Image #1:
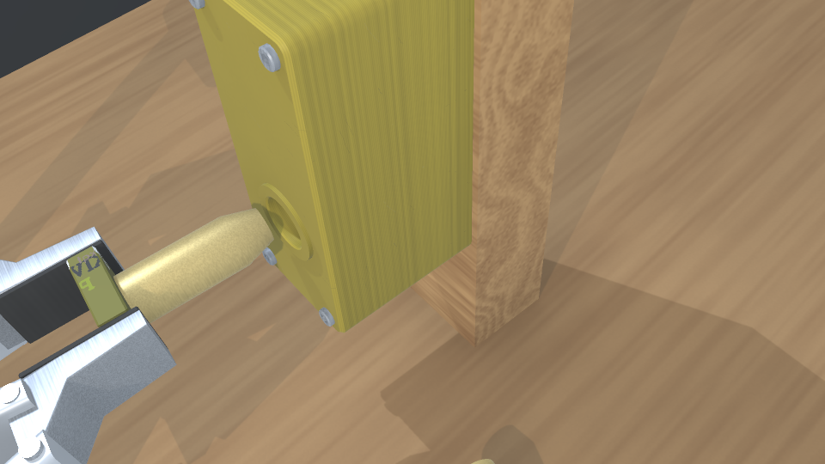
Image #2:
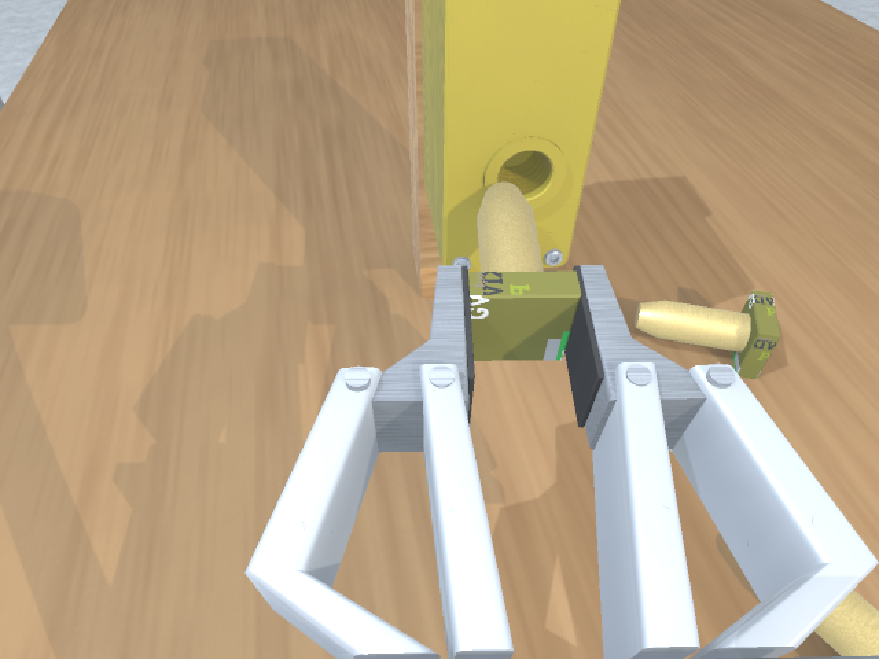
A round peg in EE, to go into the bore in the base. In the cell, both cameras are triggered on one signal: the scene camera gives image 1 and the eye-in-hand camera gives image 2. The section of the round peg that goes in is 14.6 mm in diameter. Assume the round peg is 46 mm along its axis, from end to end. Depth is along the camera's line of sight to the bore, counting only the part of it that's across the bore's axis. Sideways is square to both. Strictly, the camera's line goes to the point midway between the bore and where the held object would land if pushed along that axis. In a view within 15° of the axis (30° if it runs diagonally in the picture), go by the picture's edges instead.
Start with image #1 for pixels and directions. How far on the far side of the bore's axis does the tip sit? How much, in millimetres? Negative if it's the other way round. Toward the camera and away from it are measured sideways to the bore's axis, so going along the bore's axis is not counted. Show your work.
Image #1: tip at [264, 223], bore at [283, 223]
Image #2: tip at [502, 196], bore at [525, 176]
Let g be the gap along the axis, d the offset away from image #1's camera, and s the offset downward in image #1
s ≈ -2.4 mm
In image #1 it looks 4.2 mm out along the axis: 0.96 g + 0.27 d = 4.2
In image #2 it looks -7.6 mm across the axis (right is positive): -0.91 d + 0.41 s = -7.6
Solving: g = 2.3 mm, d = 7.3 mm
Answer: 7.3

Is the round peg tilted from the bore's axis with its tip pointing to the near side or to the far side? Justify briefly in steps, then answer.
Tip at [264, 223]
30 mm back along its center line: [159, 283]
If it were straight, that would be at [162, 286]
The difference has a component of 2.1 px to the far side
At about 0.49 px/mm, that's 2.1 / 0.49 = 4.3 mm
Its back end leans asin(4.3 / 30) = 8° that way, so its tip points to the near side
Answer: near side

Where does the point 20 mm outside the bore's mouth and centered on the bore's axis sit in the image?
[215, 265]

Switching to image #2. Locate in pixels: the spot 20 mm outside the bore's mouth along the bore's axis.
[544, 221]

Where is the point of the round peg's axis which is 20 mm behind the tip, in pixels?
[509, 248]

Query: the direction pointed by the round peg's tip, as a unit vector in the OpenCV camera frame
[-0.02, -0.78, 0.62]

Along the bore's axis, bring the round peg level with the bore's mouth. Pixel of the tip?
[500, 191]

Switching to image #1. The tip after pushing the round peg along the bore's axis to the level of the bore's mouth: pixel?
[271, 219]

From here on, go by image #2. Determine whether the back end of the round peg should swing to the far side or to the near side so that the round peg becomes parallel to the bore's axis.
near side
